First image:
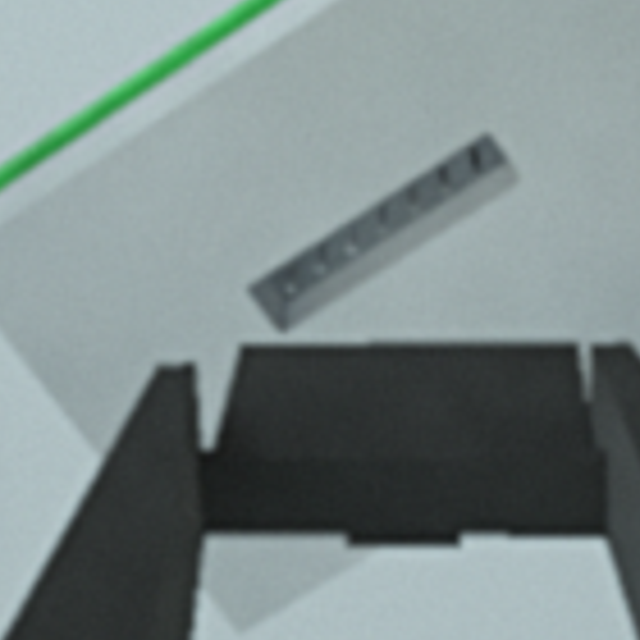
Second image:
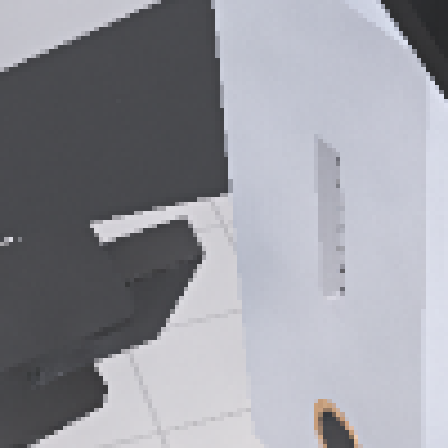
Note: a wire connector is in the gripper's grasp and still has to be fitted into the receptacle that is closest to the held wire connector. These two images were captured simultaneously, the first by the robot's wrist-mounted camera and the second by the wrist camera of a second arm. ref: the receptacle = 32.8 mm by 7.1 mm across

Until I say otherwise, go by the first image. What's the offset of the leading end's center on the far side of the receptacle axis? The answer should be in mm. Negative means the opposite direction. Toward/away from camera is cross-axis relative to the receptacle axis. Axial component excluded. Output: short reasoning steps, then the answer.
The first image: leading end at [408, 372], receptacle at [382, 235]
The second image: leading end at [171, 280], receptacle at [330, 232]
Let g be the gap along the axis, d the offset away from the first image's camera, and s the offset to the right in the first image
s ≈ 2.3 mm
In the first image it looks 12.9 mm out along the axis: 0.38 g + 0.93 d - 0.02 s = 12.9
In the second image it looks 25.0 mm out along the axis: 0.9 g + 0.11 d + 0.41 s = 25.0
Solving: g = 26.3 mm, d = 3.2 mm
=> +3.2

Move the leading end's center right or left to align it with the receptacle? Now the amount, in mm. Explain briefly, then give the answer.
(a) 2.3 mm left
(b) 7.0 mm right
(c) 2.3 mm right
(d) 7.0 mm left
Leading end at [408, 372], receptacle at [382, 235]
Gap along the axis ≈ 26.2 mm
Pushed straight in, it lands at [404, 262]
Its miss has a component of 20.8 px right
Scale that way ≈ 9.04 px/mm
Offset = 20.8 / 9.04 = 2.3 mm
=> a

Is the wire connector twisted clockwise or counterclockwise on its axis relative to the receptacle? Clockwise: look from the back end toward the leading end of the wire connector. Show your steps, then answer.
Across its leading end, its midline runs from [240, 372] to [580, 371]
Matched to the receptacle, that would run from [271, 453] to [552, 287]
So it's rolled about 32° clockwise
=> clockwise

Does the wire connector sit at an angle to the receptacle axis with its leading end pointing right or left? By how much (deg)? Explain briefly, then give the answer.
Leading end at [408, 372]
20 mm back along its center line: [401, 490]
If it were straight, that would be at [413, 483]
The difference has a component of 11.6 px left
At about 12.02 px/mm, that's 11.6 / 12.02 = 1.0 mm
Its back end leans asin(1.0 / 20) = 3° that way, so its leading end points right
=> 3 deg right

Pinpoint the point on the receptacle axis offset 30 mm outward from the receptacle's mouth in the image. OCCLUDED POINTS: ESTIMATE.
[383, 359]

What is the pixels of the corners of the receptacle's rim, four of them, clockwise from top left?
[244, 287], [488, 130], [524, 180], [280, 336]

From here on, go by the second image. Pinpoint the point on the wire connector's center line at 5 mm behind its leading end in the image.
[141, 291]

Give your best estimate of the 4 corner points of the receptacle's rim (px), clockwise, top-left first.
[314, 133], [340, 155], [346, 324], [321, 301]

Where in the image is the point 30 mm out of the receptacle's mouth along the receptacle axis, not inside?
[161, 302]

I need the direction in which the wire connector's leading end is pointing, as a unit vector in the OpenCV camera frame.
[0.80, -0.36, 0.48]

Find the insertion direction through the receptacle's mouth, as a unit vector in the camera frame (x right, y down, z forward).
[0.80, -0.40, 0.44]

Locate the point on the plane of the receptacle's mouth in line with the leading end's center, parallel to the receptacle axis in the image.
[316, 220]

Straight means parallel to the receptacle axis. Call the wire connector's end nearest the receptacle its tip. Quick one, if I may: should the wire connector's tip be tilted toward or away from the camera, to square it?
Toward

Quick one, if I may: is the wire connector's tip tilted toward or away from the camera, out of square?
Away
